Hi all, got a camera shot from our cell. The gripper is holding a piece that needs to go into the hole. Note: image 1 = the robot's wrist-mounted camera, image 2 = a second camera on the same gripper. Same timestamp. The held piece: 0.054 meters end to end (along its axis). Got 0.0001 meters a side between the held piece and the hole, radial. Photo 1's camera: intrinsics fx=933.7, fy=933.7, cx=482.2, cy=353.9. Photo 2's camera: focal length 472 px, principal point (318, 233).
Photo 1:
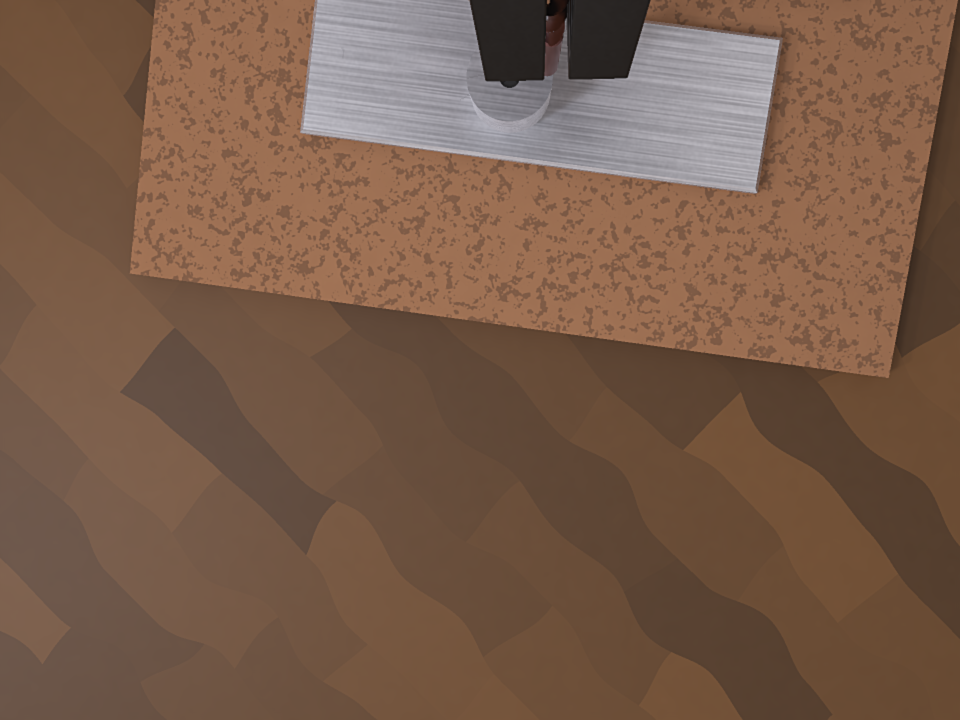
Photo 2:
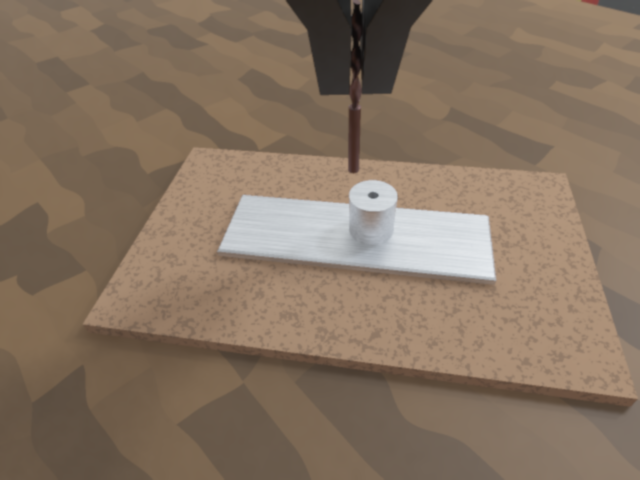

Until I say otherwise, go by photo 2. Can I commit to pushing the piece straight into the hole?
No. Move the piece 7 mm right. Then push it straight in.

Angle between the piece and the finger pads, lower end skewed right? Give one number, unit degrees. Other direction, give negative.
0
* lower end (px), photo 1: (547, 66)
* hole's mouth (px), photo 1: (509, 77)
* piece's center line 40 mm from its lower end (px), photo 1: (555, 7)
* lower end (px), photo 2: (353, 171)
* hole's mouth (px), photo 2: (373, 195)
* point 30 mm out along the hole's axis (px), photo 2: (377, 120)
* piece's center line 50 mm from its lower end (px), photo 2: (356, 18)
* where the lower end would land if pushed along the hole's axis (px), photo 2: (353, 195)
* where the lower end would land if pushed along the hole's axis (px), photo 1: (545, 77)

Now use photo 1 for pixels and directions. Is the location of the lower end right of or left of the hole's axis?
right

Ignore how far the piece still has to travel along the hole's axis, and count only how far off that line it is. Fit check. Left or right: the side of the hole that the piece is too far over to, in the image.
Right
